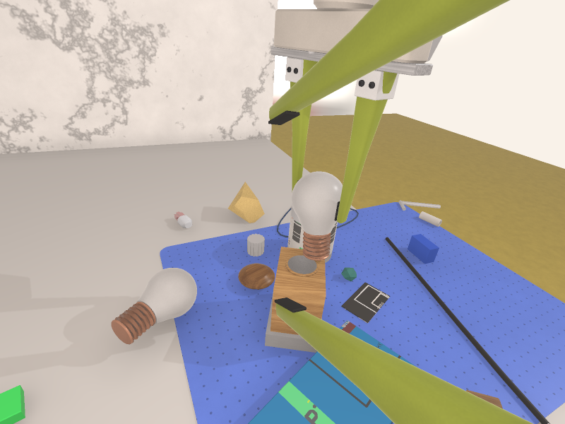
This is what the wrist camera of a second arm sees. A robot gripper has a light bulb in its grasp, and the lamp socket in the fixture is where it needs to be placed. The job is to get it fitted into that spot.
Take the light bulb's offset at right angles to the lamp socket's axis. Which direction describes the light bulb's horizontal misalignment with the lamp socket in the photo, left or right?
Right

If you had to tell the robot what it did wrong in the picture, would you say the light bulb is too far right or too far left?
I'd say it's too far right.

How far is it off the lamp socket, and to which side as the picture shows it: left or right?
11.3 mm to the right

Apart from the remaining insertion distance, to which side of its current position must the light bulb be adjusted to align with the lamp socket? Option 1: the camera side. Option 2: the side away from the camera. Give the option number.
1

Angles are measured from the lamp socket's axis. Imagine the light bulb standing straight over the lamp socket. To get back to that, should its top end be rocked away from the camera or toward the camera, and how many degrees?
Toward the camera, 8 degrees.

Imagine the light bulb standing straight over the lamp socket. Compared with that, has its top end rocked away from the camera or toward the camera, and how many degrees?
Away from the camera, 8 degrees.

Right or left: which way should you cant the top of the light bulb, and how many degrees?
Right, 5 degrees

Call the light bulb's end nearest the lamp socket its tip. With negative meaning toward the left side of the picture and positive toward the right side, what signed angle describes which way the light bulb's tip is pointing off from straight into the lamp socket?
+5°

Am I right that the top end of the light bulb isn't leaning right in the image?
Yes
